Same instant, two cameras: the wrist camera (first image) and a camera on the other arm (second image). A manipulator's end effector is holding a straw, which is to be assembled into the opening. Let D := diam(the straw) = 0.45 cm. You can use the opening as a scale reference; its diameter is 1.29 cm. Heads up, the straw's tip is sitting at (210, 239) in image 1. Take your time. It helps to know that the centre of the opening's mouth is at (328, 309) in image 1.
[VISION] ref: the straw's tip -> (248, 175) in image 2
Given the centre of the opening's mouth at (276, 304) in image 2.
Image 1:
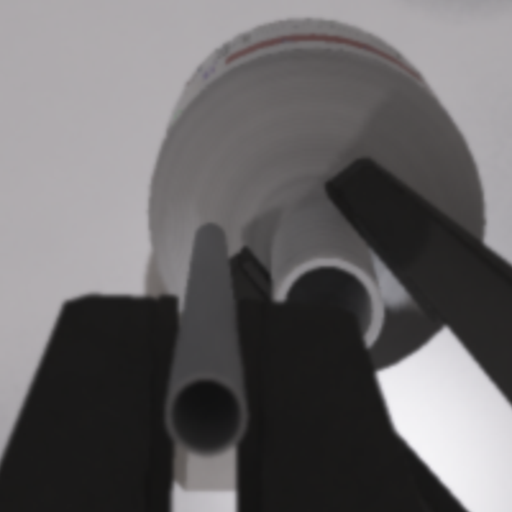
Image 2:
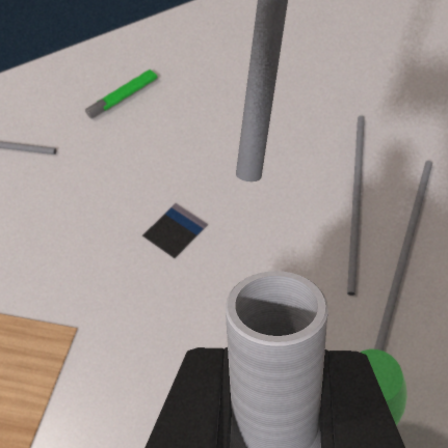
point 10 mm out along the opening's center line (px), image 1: (331, 331)
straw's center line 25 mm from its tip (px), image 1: (209, 254)
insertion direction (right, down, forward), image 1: [0.10, -0.05, 0.99]
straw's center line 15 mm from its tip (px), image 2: (260, 92)
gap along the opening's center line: 10.4 mm
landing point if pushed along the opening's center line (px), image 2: (249, 222)
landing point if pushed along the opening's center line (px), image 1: (212, 221)
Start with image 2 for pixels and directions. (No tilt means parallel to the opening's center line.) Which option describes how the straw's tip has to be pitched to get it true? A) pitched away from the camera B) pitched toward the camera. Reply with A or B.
A
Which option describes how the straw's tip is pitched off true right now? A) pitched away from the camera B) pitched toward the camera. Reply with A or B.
B
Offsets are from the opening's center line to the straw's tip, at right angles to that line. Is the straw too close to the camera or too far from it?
Too far
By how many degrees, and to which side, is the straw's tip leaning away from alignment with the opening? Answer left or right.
8.1 degrees, left
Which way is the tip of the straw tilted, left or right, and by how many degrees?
Left, 8.1 degrees
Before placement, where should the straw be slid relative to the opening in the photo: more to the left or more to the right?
It should be slid more to the right.
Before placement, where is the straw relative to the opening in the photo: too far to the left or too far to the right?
It's too far to the left.
